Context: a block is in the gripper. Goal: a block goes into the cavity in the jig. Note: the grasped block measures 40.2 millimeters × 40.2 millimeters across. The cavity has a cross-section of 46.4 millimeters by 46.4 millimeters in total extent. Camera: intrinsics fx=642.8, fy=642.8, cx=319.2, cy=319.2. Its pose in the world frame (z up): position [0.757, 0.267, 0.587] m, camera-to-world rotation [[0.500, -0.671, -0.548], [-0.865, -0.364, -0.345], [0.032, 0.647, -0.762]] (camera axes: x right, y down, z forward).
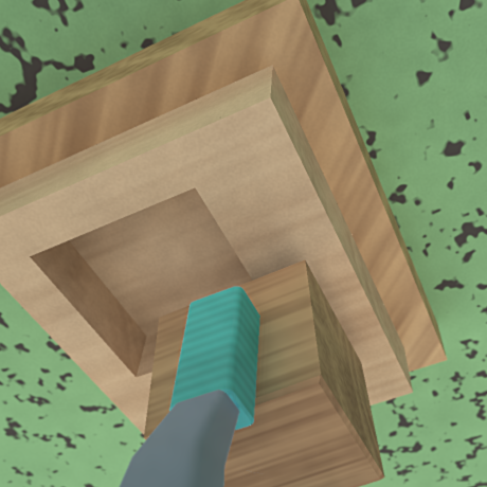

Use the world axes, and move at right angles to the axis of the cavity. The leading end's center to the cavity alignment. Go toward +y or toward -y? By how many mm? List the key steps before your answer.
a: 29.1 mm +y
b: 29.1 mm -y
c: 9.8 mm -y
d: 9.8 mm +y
Move to the right ≈ -28.3 mm, along [0.31, -0.95, 0.00]
Move further from the camera ≈ -7.0 mm, along [-0.95, -0.31, 0.00]
y: -28.3 × -0.95 + -7.0 × -0.31 = 29.1 mm
Answer: a
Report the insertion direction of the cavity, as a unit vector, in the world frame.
[0.00, 0.00, -1.00]
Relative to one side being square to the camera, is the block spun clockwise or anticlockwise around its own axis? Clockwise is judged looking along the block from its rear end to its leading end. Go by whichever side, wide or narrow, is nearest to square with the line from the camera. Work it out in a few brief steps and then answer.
Across its leading end, its midline runs from (202, 362) to (331, 314)
Square to the camera, that would run from (193, 342) to (336, 334)
So it's rolled about 23° anticlockwise
Answer: anticlockwise
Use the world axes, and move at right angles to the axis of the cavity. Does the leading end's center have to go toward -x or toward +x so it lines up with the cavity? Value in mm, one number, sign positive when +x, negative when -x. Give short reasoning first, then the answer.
Move to the right ≈ -28.3 mm, along [0.31, -0.95, 0.00]
Move further from the camera ≈ -7.0 mm, along [-0.95, -0.31, 0.00]
x: -28.3 × 0.31 + -7.0 × -0.95 = -2.1 mm
Answer: -2.1
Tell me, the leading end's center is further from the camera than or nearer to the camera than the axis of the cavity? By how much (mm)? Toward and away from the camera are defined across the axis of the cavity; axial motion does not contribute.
7.0 mm further
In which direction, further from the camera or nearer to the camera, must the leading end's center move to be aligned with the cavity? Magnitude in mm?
7.0 mm nearer
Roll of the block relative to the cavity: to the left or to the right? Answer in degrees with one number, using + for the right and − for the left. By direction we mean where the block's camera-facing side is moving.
0
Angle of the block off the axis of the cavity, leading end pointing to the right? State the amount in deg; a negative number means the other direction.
-4
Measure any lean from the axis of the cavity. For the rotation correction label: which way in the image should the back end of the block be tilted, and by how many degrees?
Left, 4°
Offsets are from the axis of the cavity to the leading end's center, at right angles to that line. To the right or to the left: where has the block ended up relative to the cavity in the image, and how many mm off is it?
To the right, 28.3 mm
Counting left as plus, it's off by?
-28.3 mm
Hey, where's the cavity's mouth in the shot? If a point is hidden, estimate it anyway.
(162, 293)
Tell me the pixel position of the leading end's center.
(265, 338)
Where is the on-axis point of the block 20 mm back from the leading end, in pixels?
(268, 394)
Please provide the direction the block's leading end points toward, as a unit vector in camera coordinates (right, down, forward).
[-0.10, -0.67, 0.74]
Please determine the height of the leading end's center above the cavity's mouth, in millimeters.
4.0
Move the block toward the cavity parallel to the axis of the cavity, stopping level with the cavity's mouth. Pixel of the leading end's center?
(266, 328)
